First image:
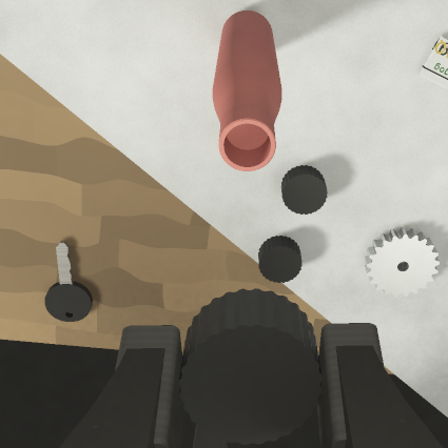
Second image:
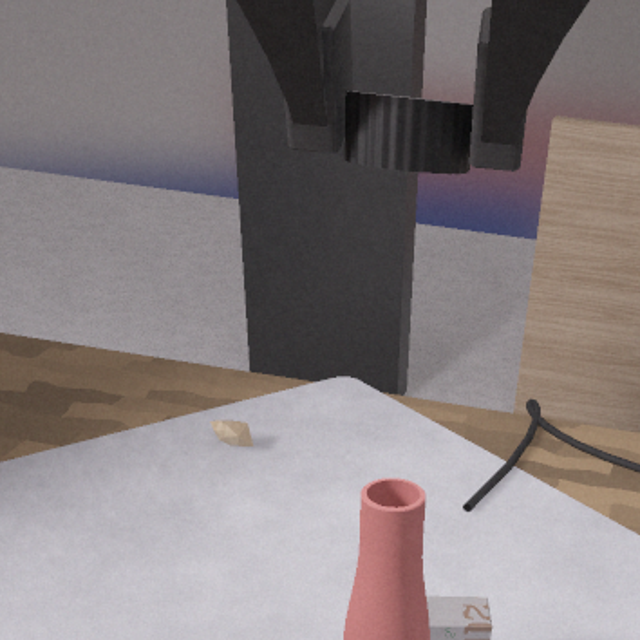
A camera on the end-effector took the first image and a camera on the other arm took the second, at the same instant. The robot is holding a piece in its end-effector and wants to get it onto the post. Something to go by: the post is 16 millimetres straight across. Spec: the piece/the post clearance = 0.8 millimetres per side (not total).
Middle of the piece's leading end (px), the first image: (250, 346)
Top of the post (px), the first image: (247, 145)
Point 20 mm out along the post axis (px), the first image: (247, 176)
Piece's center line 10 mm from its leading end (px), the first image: (251, 382)
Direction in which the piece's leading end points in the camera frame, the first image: [-0.06, -0.32, 0.95]
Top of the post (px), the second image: (393, 493)
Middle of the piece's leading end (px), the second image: (407, 165)
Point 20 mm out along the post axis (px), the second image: (396, 418)
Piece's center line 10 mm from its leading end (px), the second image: (410, 104)
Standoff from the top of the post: 74.7 mm
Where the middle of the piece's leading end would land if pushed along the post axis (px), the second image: (392, 509)
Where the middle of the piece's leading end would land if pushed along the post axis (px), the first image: (249, 170)

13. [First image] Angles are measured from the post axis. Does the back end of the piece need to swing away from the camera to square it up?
Yes

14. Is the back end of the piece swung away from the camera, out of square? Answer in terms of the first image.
No

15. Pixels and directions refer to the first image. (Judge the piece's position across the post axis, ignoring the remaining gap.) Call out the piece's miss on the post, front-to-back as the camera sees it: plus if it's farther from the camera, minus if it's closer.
+7.5 mm
